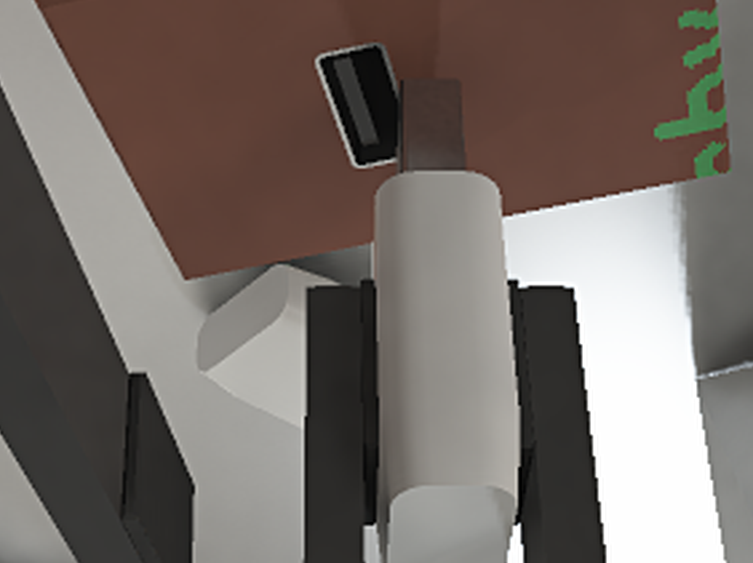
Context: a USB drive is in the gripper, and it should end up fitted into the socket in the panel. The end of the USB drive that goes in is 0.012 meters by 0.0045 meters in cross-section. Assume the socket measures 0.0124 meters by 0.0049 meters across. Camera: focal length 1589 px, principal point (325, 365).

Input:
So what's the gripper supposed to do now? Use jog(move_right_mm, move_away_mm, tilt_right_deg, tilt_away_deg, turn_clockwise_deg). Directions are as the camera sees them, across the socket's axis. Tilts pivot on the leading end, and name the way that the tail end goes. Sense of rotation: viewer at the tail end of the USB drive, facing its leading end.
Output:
jog(-4.4, -1.0, 2, 0, -15)
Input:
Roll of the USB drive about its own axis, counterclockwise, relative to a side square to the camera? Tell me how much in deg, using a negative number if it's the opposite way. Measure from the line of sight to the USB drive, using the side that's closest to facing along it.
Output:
-5
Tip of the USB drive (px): (426, 133)
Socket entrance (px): (368, 107)
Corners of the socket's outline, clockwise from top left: (317, 57), (379, 44), (414, 153), (357, 166)
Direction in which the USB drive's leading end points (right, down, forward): [0.00, -0.80, 0.59]
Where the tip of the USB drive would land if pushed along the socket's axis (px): (424, 111)
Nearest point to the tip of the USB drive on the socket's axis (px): (369, 129)
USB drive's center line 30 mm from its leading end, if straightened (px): (457, 453)
